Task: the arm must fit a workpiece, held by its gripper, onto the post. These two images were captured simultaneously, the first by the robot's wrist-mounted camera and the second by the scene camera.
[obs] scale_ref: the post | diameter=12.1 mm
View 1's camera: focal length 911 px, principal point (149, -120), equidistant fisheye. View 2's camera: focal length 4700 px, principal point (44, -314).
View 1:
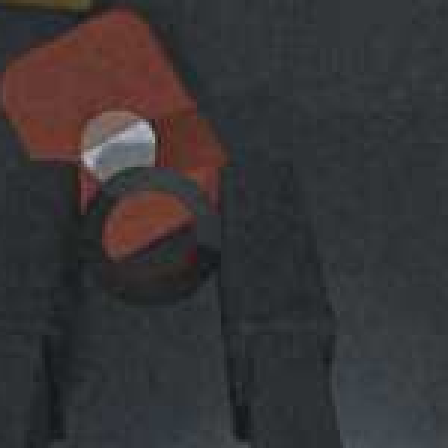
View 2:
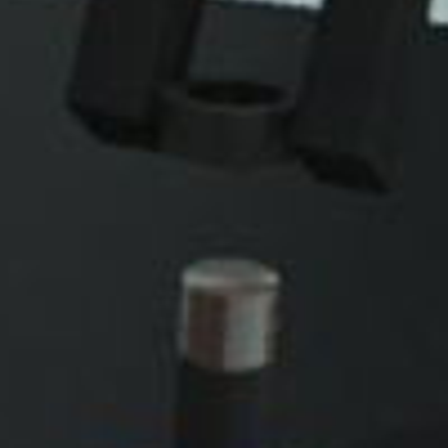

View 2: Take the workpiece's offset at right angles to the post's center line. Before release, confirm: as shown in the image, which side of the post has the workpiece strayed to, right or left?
Left
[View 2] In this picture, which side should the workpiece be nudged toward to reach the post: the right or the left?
It should be nudged toward the right.
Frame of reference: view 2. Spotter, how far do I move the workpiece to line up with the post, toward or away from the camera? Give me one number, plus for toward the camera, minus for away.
+14 mm
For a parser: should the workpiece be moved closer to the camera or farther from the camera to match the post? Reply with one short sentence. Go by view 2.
It should be moved closer to the camera.
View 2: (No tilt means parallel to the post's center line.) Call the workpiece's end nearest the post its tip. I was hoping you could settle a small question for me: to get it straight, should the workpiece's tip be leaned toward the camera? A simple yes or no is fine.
No
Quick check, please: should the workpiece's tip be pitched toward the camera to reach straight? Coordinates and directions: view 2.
No
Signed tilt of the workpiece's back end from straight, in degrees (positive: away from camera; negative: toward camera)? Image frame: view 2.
+7°
